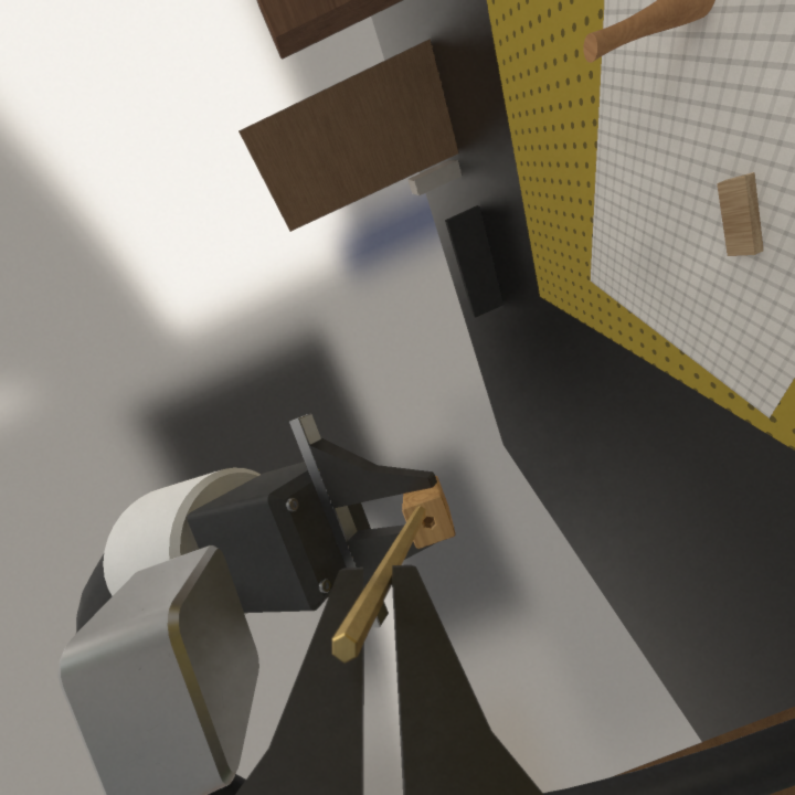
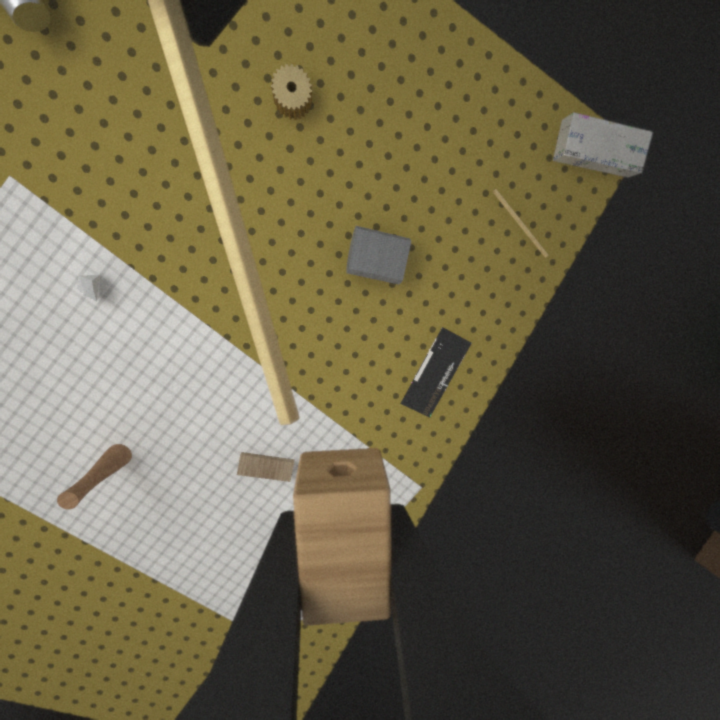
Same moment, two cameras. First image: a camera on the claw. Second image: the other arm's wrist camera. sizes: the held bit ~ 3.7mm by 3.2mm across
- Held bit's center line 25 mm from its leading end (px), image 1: x=407, y=535
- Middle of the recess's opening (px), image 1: x=428, y=522
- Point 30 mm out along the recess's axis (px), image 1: x=433, y=570
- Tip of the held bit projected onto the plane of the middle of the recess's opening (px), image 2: x=293, y=472
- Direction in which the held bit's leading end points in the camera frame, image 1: [0.18, 0.06, 0.98]
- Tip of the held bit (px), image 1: x=420, y=511

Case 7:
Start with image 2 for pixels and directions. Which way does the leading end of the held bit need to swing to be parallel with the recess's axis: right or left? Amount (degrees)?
11° left
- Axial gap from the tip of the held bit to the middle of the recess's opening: 9 mm
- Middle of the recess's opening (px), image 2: x=341, y=468
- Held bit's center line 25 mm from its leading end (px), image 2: x=242, y=260

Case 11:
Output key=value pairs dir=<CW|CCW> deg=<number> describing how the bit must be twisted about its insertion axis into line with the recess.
dir=CCW deg=20
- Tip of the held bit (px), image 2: x=289, y=420

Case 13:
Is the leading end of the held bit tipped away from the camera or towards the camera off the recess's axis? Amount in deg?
4° away

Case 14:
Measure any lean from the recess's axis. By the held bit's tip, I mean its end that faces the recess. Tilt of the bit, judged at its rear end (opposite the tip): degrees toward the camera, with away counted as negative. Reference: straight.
4°

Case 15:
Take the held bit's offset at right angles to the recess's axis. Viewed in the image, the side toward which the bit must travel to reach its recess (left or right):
Right

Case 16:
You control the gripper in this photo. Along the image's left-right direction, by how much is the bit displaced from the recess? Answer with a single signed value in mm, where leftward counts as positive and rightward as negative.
+8 mm
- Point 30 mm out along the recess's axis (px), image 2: x=334, y=286
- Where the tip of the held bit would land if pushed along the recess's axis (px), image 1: x=420, y=501
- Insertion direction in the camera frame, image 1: [0.04, -0.08, 1.00]

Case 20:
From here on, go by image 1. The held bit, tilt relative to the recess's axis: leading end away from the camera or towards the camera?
Away

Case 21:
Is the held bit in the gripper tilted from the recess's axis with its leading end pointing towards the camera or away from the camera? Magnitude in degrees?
9° away
